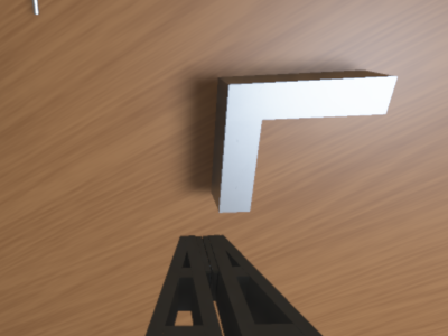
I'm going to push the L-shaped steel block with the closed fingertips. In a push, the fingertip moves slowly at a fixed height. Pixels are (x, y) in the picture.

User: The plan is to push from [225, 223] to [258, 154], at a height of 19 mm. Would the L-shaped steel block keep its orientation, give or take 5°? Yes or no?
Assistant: Yes
